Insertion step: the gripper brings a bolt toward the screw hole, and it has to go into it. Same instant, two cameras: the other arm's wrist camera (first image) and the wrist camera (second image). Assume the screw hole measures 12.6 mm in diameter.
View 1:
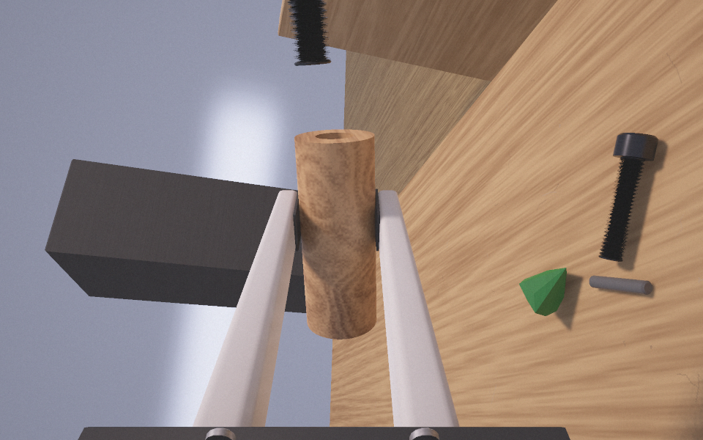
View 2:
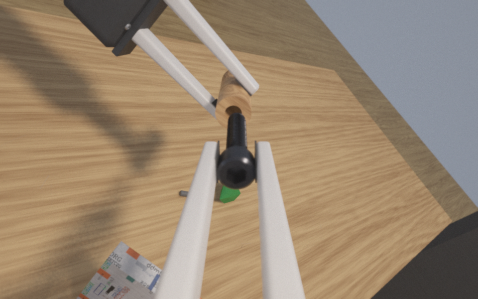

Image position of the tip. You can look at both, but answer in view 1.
(312, 64)

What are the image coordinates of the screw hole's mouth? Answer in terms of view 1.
(334, 135)

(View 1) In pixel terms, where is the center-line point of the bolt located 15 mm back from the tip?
(307, 11)

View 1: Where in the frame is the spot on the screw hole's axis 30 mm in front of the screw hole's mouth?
(330, 37)

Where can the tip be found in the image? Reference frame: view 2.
(236, 120)

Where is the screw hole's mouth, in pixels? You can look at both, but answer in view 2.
(233, 113)

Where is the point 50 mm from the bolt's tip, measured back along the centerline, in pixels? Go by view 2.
(236, 158)

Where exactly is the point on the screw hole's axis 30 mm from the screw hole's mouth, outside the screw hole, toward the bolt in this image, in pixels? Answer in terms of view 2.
(231, 132)

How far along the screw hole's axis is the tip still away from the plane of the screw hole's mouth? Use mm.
22 mm

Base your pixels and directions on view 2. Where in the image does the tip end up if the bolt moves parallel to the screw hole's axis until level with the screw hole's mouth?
(237, 107)

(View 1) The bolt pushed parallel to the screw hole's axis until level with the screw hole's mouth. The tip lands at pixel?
(316, 136)

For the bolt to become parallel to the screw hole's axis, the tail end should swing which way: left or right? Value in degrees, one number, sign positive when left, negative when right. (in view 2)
+1

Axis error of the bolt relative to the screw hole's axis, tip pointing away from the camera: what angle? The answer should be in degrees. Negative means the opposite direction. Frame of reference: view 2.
+2

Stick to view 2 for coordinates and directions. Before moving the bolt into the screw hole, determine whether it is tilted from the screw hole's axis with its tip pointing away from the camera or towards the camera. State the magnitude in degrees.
away, 2°

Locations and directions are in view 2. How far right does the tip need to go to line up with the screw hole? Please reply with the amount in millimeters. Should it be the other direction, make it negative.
-3

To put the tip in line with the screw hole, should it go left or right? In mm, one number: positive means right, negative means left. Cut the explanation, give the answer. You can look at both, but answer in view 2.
-3

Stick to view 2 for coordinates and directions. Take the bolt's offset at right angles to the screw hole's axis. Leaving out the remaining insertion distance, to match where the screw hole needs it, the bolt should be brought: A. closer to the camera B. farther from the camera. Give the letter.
B

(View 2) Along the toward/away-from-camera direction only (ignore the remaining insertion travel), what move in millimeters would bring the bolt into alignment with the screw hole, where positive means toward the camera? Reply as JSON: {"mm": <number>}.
{"mm": -5}
